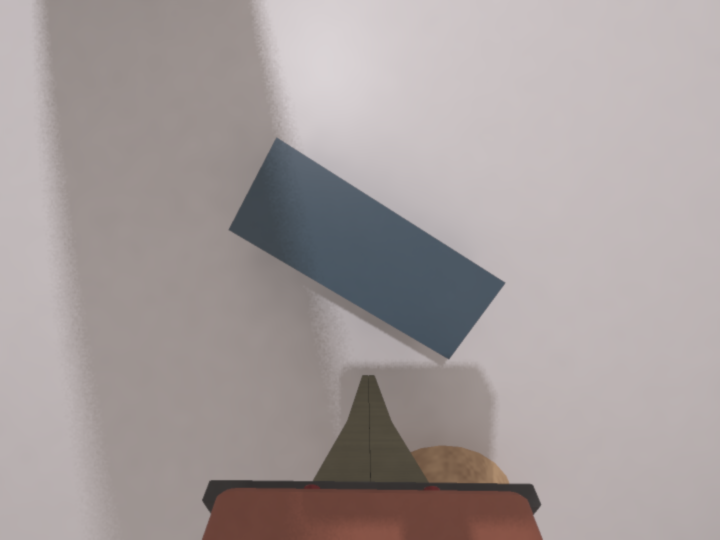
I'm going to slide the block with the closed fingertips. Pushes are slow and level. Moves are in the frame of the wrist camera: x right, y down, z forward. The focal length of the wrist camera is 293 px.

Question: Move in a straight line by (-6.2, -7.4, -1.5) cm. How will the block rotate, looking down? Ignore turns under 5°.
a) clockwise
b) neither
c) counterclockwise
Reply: b

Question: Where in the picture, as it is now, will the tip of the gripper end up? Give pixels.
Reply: (213, 204)

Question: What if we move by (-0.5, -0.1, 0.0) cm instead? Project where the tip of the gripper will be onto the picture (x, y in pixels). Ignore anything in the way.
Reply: (357, 375)

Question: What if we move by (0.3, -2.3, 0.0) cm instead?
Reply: (375, 327)

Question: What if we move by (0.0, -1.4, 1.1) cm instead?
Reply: (367, 341)

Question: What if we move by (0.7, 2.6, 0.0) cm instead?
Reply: (384, 437)
